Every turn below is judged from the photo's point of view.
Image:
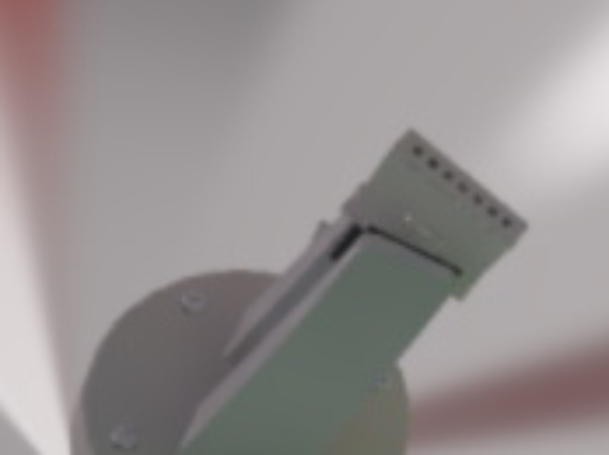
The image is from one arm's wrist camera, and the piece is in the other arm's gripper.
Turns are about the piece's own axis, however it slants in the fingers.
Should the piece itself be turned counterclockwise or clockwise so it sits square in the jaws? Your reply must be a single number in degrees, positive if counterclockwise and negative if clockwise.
14.2

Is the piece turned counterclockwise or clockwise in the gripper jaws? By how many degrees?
14.2° clockwise
